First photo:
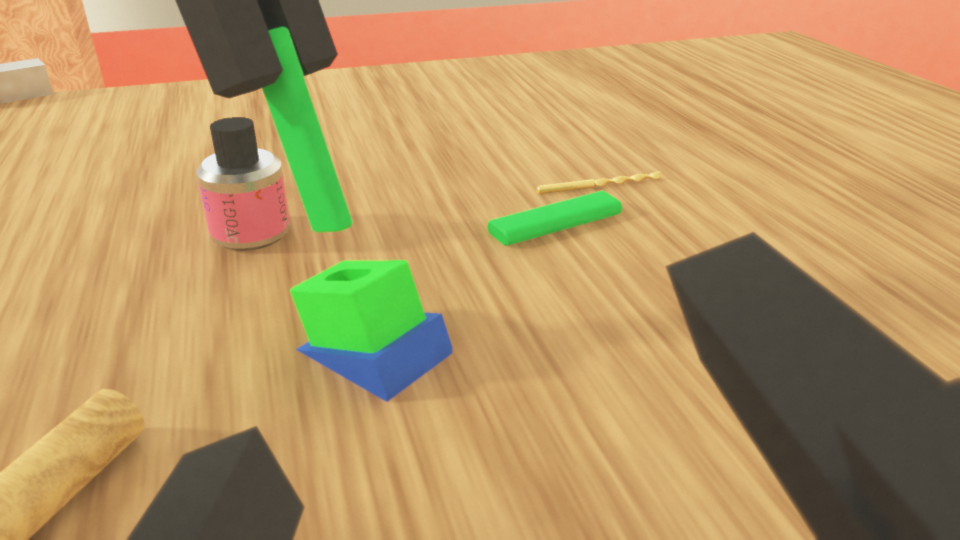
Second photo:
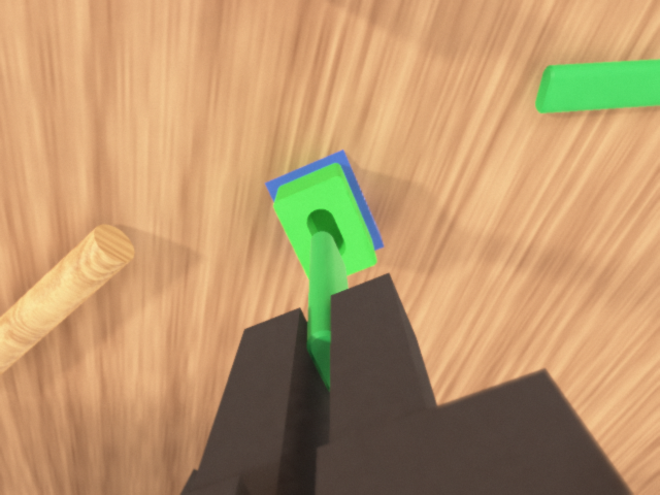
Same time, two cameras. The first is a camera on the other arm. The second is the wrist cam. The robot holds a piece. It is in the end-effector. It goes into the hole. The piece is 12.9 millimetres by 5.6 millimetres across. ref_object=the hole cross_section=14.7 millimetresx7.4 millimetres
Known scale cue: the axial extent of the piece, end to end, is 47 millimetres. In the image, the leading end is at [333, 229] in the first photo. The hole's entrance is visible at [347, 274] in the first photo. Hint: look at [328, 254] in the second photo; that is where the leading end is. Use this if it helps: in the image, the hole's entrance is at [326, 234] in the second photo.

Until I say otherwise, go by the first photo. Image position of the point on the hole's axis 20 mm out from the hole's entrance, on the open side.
[320, 198]
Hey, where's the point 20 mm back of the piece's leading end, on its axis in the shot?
[305, 149]
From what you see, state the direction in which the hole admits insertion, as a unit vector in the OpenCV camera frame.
[0.27, 0.91, 0.30]
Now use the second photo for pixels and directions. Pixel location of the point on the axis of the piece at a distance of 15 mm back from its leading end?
[329, 281]
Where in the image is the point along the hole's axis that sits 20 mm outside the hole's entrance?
[327, 265]
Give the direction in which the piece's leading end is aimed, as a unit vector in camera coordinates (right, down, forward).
[-0.02, -0.36, 0.93]
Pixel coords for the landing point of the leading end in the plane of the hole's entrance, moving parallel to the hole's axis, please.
[327, 237]
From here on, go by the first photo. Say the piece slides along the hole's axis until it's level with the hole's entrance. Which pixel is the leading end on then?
[349, 274]
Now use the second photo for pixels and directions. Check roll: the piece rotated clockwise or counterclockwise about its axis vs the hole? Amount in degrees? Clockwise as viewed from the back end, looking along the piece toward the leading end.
0°
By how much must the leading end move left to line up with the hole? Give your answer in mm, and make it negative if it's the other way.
0.3
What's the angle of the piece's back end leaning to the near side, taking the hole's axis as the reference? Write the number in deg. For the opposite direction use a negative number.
0
